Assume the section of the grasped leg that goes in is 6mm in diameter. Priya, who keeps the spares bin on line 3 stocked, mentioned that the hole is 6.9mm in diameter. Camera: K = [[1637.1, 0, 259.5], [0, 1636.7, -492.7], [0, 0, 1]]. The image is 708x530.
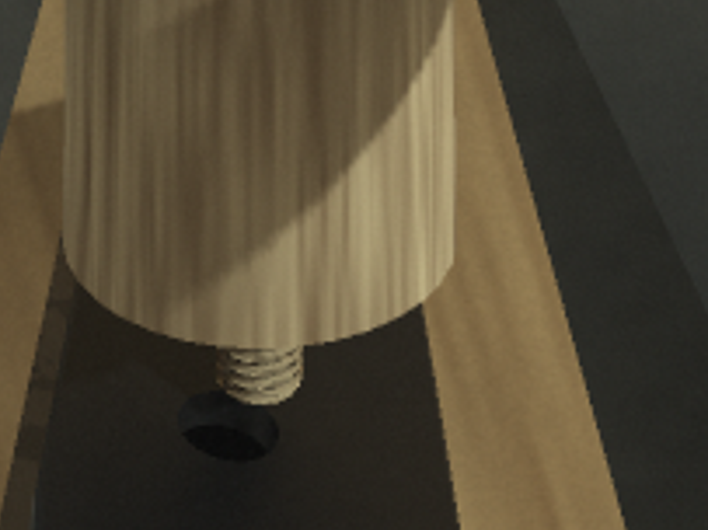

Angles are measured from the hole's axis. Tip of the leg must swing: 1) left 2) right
1
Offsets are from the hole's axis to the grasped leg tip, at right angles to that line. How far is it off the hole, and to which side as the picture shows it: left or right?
1.5 mm to the right
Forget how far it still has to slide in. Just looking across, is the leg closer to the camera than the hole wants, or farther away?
farther away
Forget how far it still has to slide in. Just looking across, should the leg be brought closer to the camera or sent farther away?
closer
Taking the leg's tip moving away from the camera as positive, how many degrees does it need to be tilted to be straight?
-2°
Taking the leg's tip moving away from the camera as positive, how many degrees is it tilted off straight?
2°
